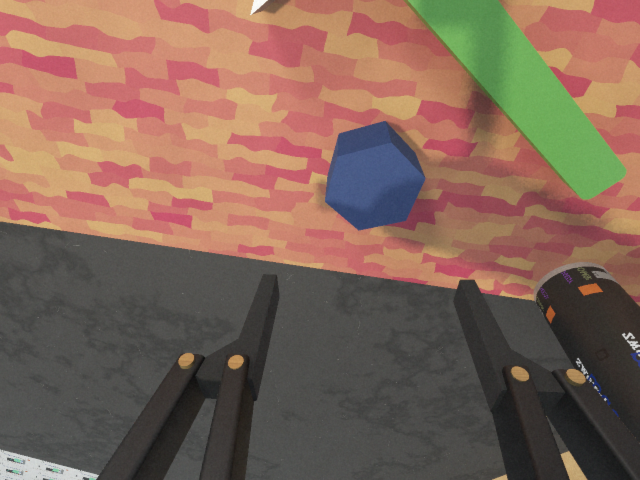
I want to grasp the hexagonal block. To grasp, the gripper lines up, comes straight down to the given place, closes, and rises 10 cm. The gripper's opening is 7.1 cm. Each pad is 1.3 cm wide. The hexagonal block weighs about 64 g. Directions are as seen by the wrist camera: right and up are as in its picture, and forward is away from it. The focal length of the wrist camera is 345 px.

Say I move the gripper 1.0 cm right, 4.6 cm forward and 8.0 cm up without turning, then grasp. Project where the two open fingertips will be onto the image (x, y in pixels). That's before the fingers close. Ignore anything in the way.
[306, 126] and [439, 126]

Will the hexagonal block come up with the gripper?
No
